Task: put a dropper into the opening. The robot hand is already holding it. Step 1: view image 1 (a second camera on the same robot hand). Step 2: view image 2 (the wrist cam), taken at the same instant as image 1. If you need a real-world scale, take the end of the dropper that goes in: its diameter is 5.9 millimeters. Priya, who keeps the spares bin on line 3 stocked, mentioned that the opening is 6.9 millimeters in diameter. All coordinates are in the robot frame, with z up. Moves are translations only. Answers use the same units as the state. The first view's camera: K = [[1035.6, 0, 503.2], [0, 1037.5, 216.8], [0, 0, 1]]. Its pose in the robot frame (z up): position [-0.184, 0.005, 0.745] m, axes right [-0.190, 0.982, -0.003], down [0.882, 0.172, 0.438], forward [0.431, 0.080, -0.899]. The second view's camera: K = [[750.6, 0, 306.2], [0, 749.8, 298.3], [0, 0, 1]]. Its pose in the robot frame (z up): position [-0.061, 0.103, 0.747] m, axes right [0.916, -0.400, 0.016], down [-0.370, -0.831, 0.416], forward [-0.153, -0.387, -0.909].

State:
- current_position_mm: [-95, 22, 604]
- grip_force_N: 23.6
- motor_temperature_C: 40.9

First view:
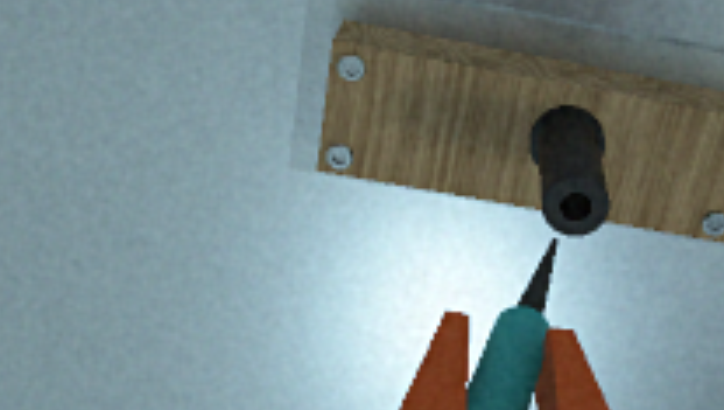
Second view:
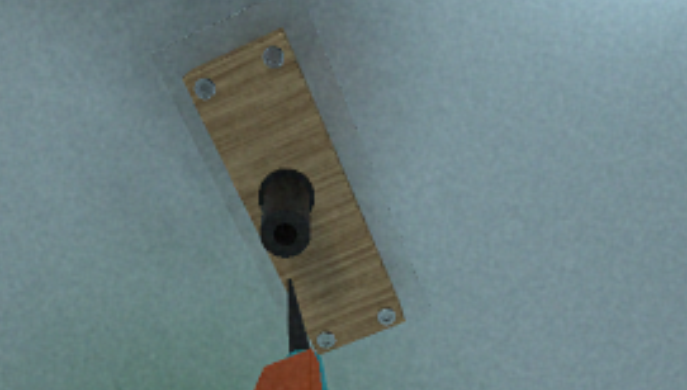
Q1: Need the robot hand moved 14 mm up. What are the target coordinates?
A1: [-95, 22, 618]
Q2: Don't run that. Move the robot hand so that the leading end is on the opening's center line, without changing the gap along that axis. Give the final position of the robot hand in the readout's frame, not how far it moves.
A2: [-94, 28, 604]
